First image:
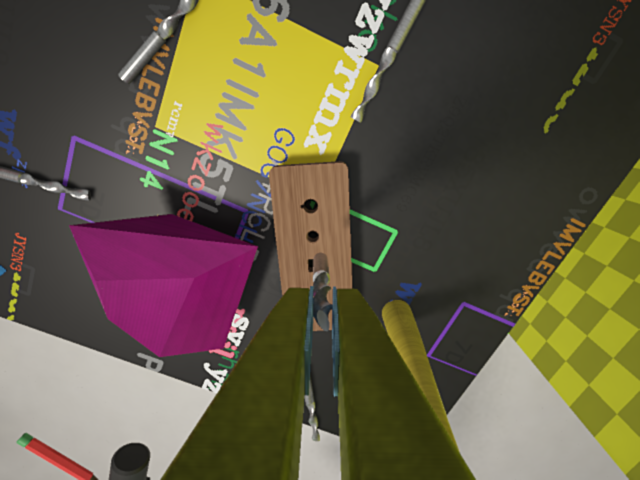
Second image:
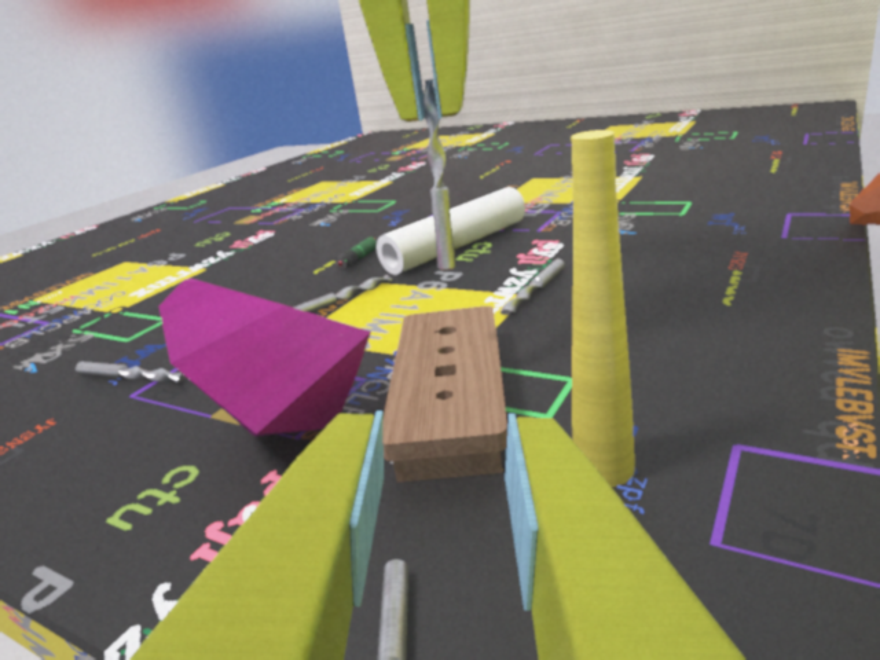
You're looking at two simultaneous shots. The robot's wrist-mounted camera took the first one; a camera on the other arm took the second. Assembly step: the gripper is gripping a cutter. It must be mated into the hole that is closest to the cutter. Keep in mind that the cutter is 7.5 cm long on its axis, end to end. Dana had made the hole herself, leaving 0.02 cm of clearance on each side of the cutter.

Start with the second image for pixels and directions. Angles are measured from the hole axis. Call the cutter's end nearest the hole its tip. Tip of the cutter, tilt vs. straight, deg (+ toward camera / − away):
8°

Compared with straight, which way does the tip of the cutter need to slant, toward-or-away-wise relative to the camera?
Away from the camera

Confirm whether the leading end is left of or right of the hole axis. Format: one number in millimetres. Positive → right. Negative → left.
5.4

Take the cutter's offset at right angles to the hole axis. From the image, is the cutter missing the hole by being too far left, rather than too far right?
No

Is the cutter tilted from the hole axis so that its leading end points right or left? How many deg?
Left, 3°
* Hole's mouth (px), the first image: (312, 236)
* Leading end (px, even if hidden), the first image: (320, 259)
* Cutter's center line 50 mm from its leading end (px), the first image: (322, 292)
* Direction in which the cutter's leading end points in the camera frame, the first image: [-0.01, -0.20, 0.98]
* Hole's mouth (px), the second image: (446, 349)
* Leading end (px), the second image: (447, 268)
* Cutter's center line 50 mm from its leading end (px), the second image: (435, 145)
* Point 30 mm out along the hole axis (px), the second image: (437, 287)
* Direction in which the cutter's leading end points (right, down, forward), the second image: [0.10, 0.95, 0.29]
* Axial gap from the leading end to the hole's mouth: 37.7 mm
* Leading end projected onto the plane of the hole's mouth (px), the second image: (458, 347)
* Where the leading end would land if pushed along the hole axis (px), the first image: (321, 235)

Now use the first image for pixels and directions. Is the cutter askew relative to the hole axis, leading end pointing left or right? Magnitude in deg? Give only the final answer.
Left, 1°

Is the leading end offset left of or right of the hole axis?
Right

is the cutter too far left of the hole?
no
